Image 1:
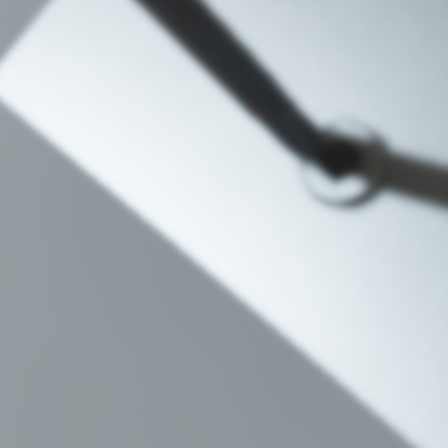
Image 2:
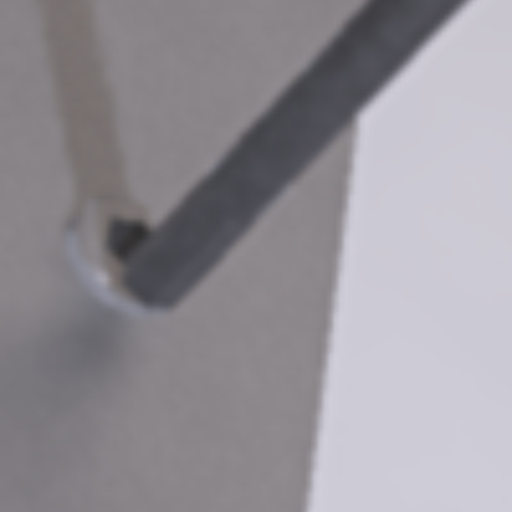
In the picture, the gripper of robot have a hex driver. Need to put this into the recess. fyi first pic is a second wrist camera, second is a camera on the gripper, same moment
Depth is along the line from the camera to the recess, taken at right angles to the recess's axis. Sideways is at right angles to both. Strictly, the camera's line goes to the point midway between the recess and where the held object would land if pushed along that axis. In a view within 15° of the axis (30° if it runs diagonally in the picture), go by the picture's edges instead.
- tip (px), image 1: (301, 139)
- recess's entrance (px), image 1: (340, 160)
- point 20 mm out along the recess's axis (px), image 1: (263, 81)
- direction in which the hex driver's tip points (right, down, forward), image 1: [0.50, 0.19, 0.85]
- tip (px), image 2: (148, 286)
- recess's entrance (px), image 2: (137, 247)
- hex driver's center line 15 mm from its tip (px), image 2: (281, 145)
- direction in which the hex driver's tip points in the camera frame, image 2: [-0.64, 0.52, 0.57]
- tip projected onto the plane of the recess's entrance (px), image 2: (138, 296)
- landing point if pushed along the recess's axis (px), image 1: (305, 143)
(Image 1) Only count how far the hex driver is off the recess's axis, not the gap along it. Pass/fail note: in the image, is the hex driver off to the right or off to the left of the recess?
Off to the left
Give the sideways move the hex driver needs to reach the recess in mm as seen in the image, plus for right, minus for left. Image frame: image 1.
+3 mm
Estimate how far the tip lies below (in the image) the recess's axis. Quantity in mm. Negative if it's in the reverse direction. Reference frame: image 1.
-2
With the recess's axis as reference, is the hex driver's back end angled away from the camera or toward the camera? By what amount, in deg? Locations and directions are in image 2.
0°
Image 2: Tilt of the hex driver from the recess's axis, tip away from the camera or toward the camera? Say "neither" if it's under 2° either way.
neither
